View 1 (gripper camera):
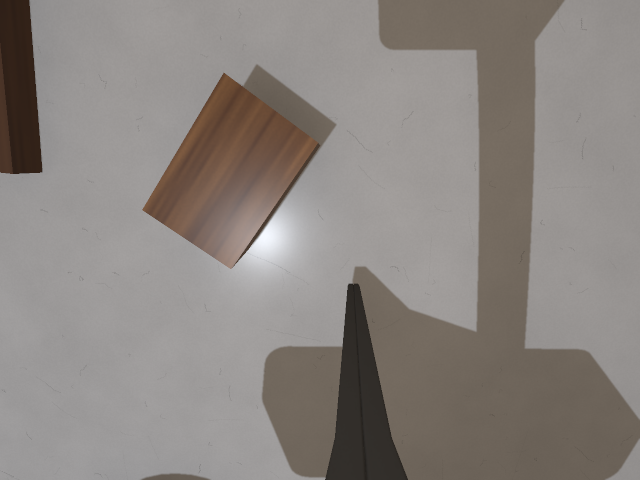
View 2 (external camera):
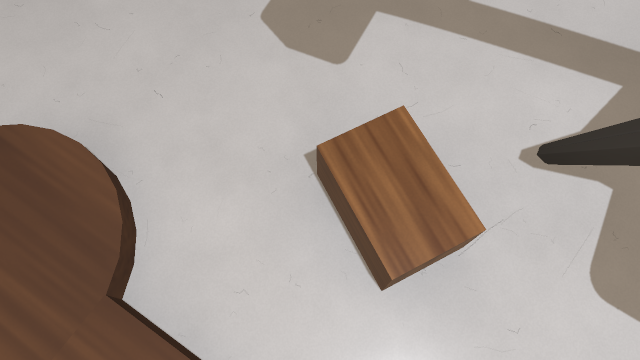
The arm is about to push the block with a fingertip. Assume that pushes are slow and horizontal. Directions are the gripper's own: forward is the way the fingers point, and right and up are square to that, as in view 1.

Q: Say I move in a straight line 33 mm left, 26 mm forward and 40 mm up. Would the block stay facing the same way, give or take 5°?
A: No

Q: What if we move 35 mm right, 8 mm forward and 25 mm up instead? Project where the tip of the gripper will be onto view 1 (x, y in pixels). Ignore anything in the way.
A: (451, 230)

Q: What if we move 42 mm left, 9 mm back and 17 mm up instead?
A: (238, 278)
